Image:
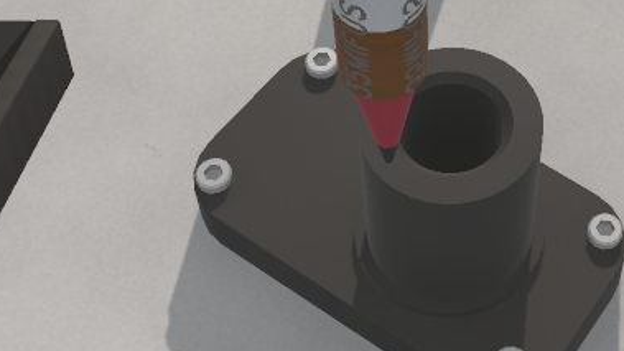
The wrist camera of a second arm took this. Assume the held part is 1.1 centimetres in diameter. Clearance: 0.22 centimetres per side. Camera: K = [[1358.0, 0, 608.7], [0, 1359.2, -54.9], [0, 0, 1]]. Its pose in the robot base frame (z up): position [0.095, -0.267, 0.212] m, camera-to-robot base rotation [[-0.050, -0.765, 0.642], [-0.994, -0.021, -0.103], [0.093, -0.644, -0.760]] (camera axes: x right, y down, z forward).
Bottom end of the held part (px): (388, 160)
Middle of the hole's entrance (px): (451, 122)
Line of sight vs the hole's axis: 33°
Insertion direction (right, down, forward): [-0.09, 0.64, 0.76]
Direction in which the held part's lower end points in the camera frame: [-0.09, 0.64, 0.76]
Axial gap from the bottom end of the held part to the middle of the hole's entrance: 0.83 cm
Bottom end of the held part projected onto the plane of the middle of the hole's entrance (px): (390, 190)
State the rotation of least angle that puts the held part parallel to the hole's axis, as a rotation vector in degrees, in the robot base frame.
[0, 0, 0]
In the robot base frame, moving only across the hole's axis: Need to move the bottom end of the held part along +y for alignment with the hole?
No
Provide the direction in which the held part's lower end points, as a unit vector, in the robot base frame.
[0.00, 0.00, -1.00]
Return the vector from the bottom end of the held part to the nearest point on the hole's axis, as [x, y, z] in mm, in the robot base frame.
[11.4, -8.2, 0.0]
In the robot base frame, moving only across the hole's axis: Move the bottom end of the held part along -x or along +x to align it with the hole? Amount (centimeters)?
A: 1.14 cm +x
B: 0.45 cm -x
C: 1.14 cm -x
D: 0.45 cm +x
A
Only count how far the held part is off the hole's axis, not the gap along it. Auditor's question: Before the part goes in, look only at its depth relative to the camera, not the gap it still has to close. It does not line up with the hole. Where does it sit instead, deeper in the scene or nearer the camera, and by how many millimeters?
Nearer the camera, 10.9 mm
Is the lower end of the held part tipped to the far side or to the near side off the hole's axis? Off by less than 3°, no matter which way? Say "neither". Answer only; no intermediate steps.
neither
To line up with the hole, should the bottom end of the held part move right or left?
Right
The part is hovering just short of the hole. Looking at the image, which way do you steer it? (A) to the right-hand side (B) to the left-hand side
A
